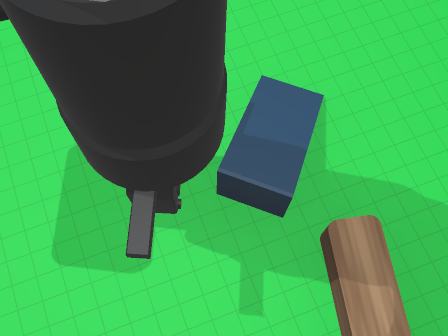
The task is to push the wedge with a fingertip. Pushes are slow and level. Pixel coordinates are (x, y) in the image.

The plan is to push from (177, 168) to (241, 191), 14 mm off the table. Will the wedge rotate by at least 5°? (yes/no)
yes
